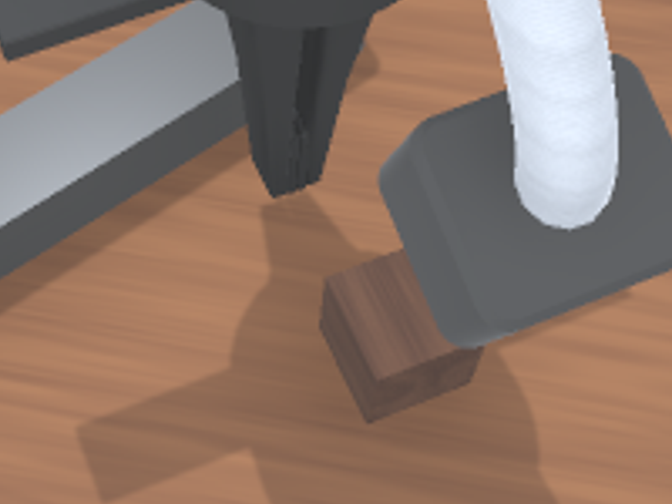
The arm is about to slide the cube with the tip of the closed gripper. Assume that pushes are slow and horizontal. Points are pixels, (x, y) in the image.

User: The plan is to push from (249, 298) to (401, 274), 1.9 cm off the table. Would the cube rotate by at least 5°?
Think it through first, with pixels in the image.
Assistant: In the image, it goes mostly right.
The center of mass is at (399, 331). Projected to the push's height, it's at (401, 323).
The push's line passes above the center of mass.
Pushing right, above the center of mass, turns it clockwise.
Answer: Yes
